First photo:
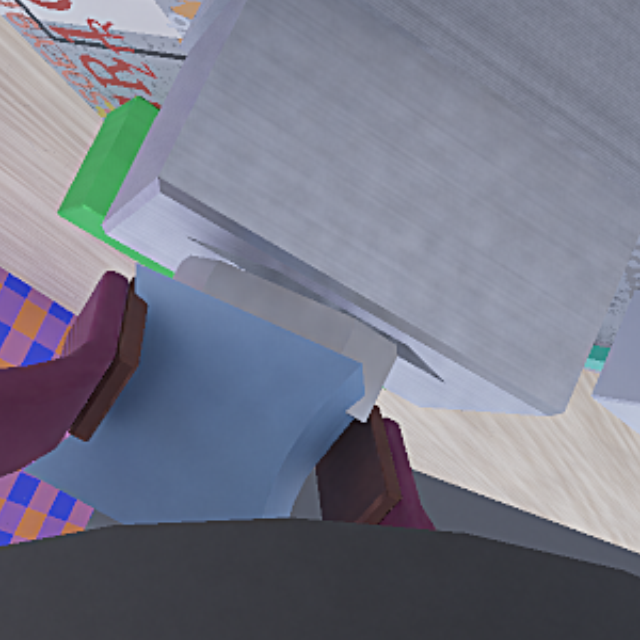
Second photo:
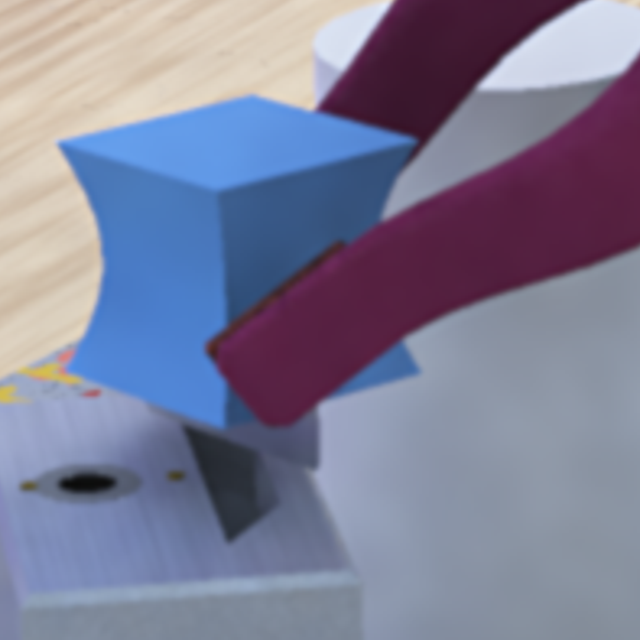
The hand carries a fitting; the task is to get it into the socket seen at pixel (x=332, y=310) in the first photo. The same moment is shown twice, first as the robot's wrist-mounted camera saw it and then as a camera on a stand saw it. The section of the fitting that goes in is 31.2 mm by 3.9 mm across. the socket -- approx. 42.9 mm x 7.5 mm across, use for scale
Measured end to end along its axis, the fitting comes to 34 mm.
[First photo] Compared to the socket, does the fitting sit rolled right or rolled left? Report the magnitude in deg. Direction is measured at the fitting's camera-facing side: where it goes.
Left, 31.2°
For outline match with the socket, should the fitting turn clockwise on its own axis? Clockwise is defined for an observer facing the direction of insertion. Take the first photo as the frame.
Yes
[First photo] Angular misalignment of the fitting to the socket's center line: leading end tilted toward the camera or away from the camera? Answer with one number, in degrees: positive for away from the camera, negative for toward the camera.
0.8
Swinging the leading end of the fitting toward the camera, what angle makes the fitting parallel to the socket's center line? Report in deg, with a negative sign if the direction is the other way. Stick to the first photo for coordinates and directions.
0.8
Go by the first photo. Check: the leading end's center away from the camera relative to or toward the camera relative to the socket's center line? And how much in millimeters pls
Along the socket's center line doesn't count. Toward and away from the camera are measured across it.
Toward, 4.3 mm
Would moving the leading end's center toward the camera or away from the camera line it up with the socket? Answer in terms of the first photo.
Away
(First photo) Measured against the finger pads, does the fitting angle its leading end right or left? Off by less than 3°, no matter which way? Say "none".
none
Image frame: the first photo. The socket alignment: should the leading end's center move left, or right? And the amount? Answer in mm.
Right, 6.0 mm
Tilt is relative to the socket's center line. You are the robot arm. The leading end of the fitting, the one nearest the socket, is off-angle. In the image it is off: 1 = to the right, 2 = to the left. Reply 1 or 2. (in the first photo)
1
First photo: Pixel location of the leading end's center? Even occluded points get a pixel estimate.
[288, 293]
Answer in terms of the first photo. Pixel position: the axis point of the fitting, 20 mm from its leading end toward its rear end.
[216, 433]
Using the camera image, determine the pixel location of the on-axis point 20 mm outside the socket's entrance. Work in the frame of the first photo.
[268, 448]
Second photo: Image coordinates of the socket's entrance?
[234, 472]
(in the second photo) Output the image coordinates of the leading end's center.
[244, 437]
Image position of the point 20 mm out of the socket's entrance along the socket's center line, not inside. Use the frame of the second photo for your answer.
[229, 302]
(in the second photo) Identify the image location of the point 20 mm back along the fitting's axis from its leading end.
[238, 266]
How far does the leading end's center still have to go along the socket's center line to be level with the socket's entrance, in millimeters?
1.4 mm
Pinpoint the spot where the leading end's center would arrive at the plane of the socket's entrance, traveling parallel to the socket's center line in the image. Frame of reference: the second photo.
[244, 449]
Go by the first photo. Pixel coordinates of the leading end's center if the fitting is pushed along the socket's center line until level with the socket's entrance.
[293, 283]
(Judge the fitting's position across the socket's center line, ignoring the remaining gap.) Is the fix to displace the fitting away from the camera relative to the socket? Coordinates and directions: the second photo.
No
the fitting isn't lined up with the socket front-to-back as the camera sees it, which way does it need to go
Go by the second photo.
forward, toward the camera
